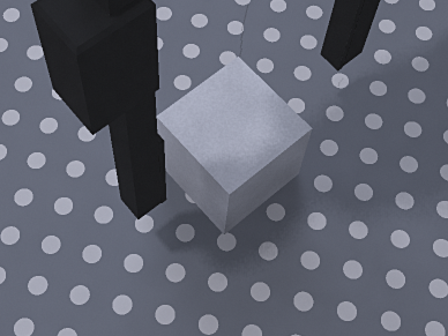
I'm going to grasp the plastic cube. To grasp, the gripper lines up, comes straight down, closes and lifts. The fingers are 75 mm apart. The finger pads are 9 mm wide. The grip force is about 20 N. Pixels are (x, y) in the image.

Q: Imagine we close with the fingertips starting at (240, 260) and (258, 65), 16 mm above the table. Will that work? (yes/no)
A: no
